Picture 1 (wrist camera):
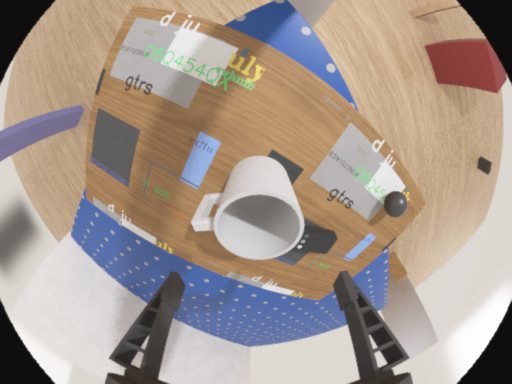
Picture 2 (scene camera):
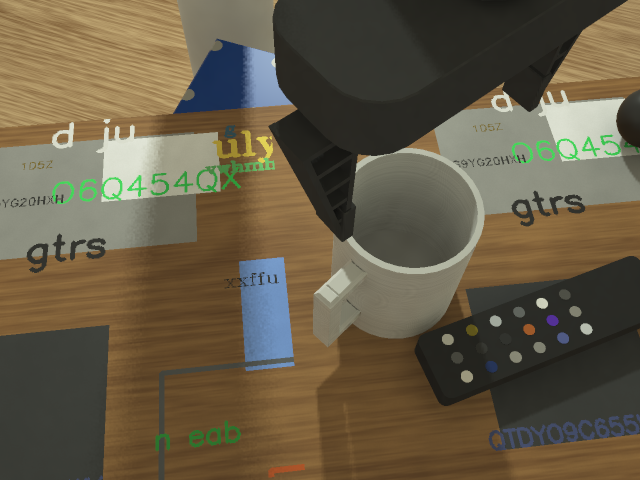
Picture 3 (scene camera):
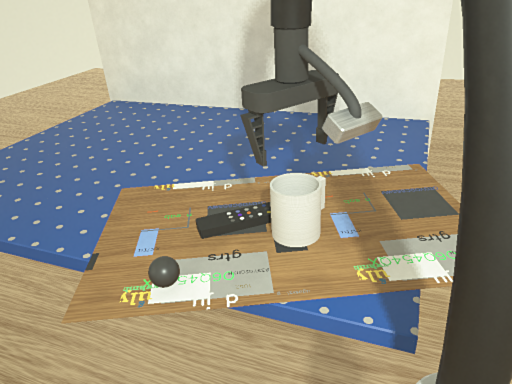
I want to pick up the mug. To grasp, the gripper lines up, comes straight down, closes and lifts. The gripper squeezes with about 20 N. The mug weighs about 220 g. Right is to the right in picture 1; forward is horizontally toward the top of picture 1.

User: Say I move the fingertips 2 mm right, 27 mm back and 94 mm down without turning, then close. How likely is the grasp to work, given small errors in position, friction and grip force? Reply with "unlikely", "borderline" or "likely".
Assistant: borderline
